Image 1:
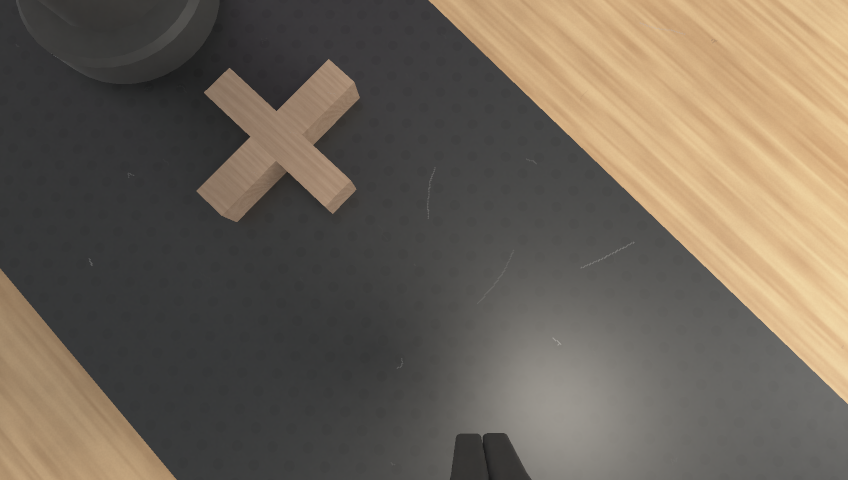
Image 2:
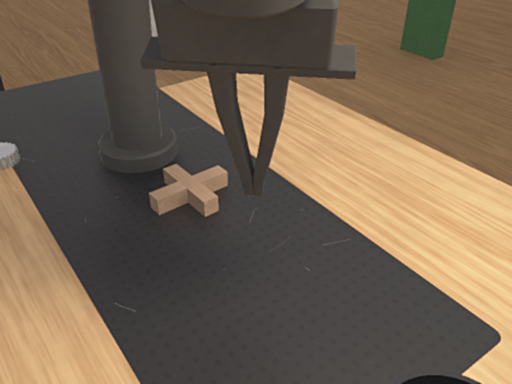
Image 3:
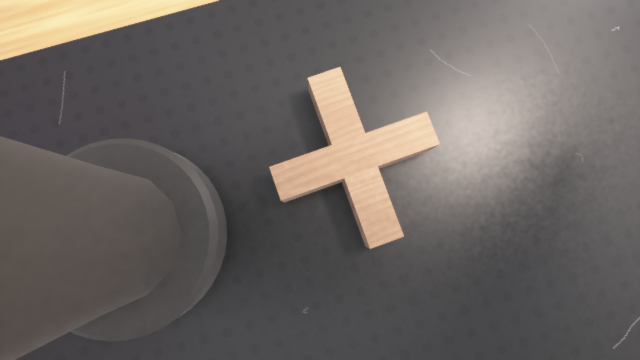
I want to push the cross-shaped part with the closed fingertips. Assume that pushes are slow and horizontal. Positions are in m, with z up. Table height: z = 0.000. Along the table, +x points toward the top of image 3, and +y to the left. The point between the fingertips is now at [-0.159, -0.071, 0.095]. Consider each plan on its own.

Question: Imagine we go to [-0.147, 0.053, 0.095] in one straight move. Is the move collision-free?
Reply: Yes

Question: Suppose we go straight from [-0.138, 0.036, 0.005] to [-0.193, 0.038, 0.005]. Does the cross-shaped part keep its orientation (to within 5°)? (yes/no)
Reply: no

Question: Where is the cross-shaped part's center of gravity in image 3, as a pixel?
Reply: [353, 158]

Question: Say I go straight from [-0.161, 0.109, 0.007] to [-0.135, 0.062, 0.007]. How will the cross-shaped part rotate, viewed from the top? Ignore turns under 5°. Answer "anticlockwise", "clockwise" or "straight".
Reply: clockwise

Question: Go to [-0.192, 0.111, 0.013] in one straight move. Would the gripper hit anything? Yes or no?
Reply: Yes

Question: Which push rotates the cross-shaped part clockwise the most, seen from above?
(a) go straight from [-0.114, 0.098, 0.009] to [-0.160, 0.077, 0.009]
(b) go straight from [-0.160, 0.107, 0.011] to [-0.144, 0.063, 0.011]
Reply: (b)

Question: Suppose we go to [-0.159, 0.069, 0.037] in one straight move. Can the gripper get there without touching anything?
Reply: Yes.

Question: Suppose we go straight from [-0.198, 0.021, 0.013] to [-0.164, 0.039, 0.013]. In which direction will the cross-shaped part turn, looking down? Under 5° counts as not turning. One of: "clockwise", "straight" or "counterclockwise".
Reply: counterclockwise

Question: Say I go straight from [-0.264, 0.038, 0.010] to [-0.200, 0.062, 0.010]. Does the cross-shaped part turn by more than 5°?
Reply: No.

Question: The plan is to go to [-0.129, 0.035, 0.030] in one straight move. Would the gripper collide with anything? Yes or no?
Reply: No

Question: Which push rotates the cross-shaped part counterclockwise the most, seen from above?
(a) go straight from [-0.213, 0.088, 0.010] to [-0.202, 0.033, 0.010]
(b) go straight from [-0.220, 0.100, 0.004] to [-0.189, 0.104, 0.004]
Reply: (a)

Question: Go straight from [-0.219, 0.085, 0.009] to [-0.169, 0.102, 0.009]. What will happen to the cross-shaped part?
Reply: It slides, and turns clockwise by about 40° (seen from above).
